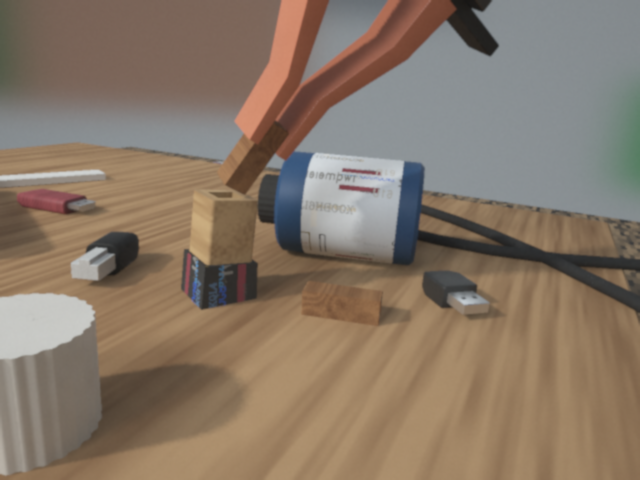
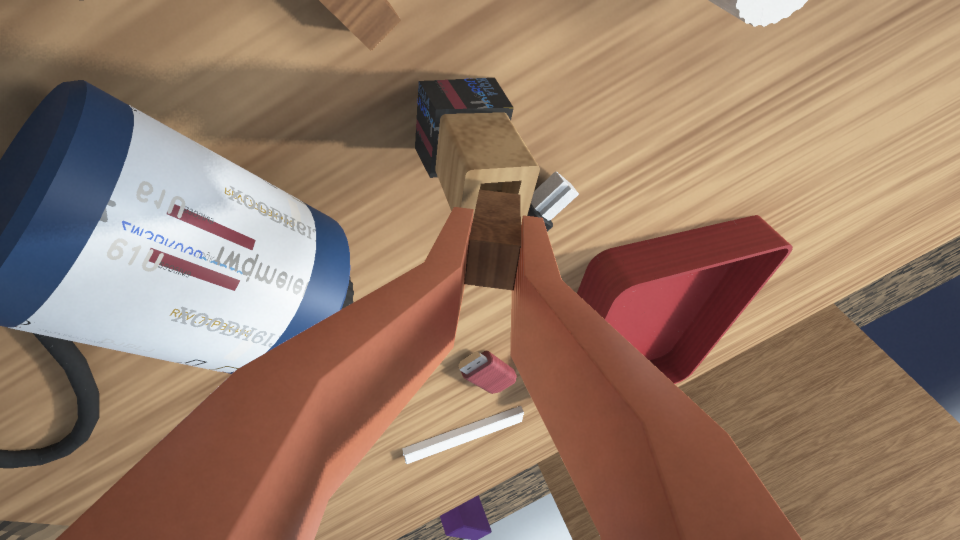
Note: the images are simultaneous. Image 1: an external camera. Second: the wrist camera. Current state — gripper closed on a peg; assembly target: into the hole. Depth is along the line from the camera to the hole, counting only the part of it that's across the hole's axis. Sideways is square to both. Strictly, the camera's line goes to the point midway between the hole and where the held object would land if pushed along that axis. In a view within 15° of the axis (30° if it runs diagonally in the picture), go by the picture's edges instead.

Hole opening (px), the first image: [225, 195]
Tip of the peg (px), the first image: [230, 183]
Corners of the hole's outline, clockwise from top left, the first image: [207, 191], [232, 192], [244, 198], [218, 198]
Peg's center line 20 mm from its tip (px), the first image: [259, 143]
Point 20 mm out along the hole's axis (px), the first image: [230, 144]
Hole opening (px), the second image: [497, 199]
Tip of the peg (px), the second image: [497, 210]
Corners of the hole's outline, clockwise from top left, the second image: [480, 183], [521, 180], [513, 213], [474, 217]
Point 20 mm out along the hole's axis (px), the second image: [524, 252]
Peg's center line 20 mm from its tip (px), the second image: [494, 244]
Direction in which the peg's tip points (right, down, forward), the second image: [0.07, -0.48, 0.88]
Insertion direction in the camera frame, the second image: [-0.29, -0.73, 0.62]
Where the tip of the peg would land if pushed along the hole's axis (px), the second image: [491, 199]
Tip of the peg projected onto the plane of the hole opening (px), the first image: [229, 195]
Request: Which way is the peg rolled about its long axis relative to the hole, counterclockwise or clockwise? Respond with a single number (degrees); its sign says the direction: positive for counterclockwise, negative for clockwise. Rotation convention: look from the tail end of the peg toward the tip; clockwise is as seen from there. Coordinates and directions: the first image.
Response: 0
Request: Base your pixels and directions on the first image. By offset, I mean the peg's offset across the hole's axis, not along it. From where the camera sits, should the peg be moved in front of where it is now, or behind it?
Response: in front
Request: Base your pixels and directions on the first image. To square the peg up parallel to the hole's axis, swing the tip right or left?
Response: Right
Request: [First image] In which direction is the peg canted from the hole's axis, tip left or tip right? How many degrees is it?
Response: Left, 29 deg
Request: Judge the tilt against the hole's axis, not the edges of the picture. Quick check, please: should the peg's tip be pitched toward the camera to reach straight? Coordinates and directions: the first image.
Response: Yes
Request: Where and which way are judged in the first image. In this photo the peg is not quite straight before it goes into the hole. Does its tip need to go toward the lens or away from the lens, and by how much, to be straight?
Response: Toward the lens, 7°
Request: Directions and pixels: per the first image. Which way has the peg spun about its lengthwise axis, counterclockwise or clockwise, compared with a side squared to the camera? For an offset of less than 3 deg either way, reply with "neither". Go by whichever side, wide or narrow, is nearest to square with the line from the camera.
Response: Counterclockwise
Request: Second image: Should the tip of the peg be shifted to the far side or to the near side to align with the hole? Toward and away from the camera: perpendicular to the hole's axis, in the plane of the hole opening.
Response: Far side
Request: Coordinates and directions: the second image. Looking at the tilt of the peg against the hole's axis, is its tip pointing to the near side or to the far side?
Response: Far side
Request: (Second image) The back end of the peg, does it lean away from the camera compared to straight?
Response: No
